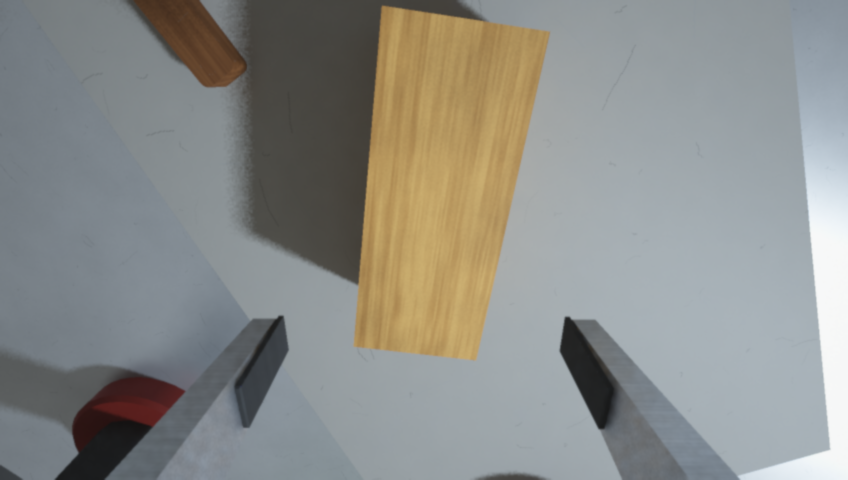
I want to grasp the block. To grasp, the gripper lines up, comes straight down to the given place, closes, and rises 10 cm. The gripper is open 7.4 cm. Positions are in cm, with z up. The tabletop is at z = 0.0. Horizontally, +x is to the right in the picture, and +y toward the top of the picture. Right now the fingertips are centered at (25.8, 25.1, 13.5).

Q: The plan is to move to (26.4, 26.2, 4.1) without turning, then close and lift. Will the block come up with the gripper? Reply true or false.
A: true

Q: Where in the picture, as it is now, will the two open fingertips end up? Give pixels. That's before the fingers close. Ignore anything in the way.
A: (358, 200) and (513, 200)

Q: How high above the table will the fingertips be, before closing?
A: 4.1 cm

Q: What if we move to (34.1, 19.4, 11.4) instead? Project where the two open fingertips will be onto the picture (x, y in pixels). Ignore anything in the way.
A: (547, 430) and (746, 431)
